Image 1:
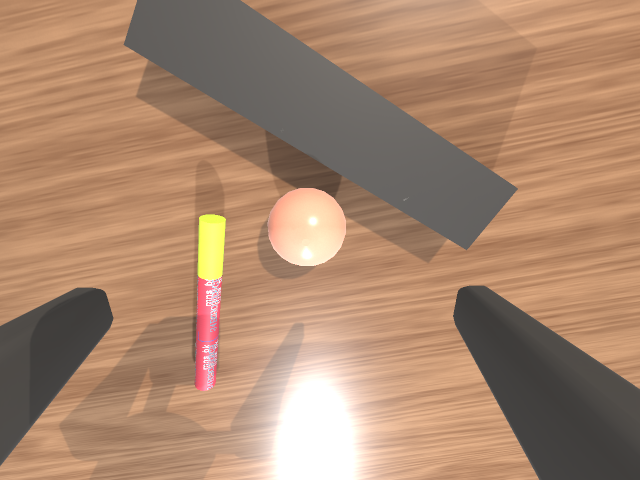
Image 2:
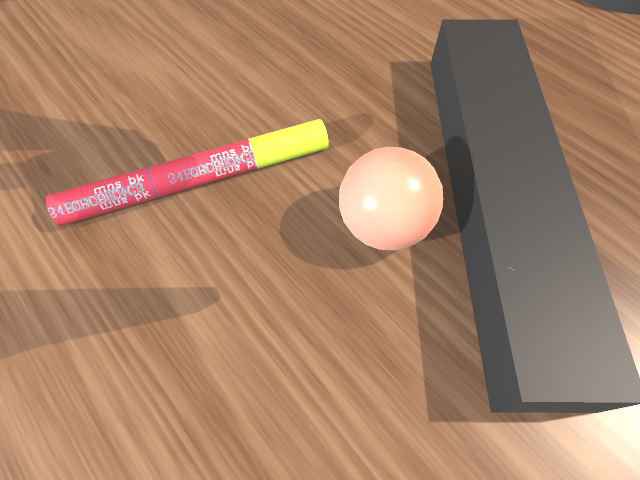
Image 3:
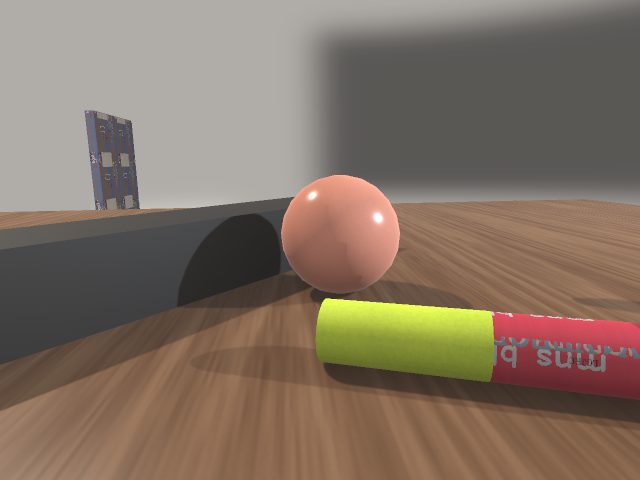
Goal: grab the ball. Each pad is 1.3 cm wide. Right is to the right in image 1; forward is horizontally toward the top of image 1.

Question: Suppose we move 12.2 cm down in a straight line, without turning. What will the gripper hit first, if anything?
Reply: The bar
